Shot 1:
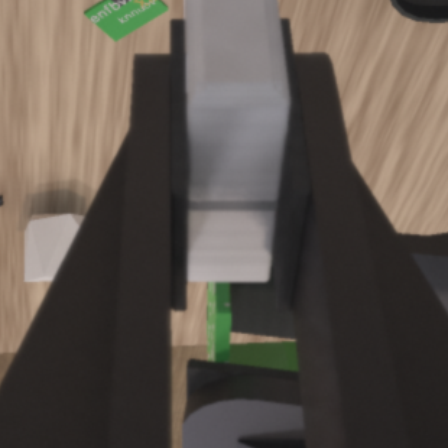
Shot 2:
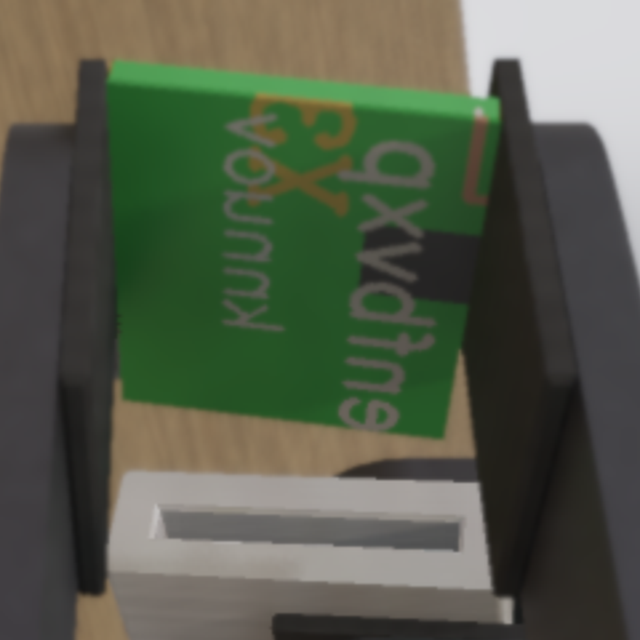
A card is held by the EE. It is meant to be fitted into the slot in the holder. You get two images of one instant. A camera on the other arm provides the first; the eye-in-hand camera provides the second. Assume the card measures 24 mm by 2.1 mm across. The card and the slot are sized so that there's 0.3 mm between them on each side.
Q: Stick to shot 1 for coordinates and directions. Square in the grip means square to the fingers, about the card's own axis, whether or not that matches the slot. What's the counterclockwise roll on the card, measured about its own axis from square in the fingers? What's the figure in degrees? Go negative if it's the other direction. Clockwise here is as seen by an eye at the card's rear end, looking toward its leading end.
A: -8.8
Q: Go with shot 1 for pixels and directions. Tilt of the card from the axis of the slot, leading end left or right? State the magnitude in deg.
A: Left, 0.7 deg
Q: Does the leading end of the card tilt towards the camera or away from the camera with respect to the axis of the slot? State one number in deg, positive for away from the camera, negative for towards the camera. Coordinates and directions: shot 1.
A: 8.9
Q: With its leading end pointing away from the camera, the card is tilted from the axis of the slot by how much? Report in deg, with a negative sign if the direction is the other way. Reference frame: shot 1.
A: 8.9
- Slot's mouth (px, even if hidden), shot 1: [222, 181]
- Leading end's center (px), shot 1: [219, 248]
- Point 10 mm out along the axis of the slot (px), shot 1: [220, 227]
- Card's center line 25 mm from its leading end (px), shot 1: [216, 359]
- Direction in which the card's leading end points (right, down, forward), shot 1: [-0.02, -0.79, -0.61]
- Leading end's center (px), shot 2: [282, 411]
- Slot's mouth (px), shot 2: [304, 527]
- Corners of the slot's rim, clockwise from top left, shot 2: [159, 507], [460, 519], [458, 548], [153, 535]
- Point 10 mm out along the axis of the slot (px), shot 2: [290, 452]
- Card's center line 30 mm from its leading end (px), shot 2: [301, 112]
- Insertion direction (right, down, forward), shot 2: [0.17, 0.66, 0.73]
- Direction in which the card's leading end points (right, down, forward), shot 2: [0.02, 0.65, 0.76]
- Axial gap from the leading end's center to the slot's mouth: 15 mm
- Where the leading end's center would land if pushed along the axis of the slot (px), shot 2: [304, 528]
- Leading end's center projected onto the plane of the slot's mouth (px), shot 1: [223, 181]
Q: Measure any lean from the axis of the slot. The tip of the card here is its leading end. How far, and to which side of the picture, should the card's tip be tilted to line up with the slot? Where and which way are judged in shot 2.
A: 8.6° to the right
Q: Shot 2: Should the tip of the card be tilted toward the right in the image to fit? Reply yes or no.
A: yes
